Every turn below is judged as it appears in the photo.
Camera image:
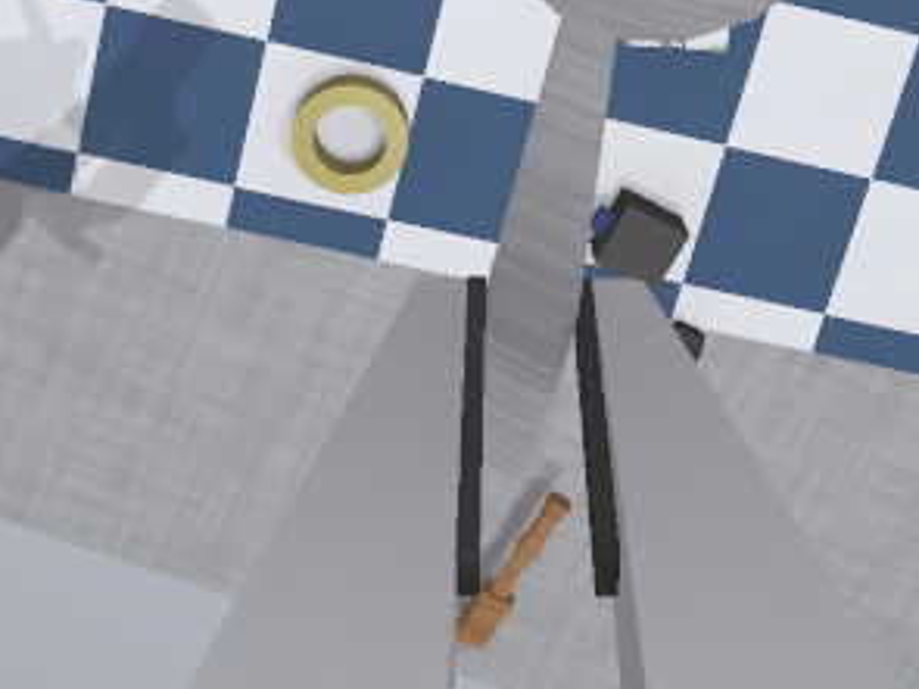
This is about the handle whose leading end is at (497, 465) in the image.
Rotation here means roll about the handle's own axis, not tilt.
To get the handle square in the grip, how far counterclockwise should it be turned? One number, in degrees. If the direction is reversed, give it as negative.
27
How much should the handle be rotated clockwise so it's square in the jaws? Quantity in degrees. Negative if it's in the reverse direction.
-27
